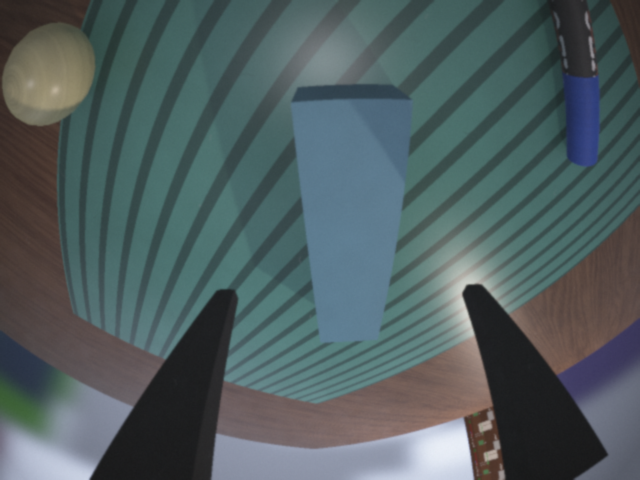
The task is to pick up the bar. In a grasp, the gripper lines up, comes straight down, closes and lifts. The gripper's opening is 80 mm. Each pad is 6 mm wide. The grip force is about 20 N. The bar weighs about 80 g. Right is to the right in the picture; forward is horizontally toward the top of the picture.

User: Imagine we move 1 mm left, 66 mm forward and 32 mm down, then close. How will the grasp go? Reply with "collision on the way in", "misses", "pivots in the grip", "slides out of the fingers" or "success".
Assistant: misses

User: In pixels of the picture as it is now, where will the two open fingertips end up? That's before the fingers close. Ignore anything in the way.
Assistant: (224, 68) and (475, 75)

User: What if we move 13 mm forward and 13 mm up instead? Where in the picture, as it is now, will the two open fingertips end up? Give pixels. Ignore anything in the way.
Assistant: (217, 302) and (492, 294)

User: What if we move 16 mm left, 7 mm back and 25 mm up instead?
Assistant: (182, 364) and (432, 367)

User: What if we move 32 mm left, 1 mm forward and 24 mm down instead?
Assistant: (177, 243) and (369, 241)

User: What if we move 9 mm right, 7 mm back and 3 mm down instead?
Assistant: (267, 300) and (475, 293)

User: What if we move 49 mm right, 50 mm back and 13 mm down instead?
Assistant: (360, 333) and (495, 320)

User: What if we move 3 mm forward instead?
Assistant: (234, 287) and (467, 282)

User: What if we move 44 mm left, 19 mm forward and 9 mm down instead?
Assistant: (125, 234) and (346, 230)
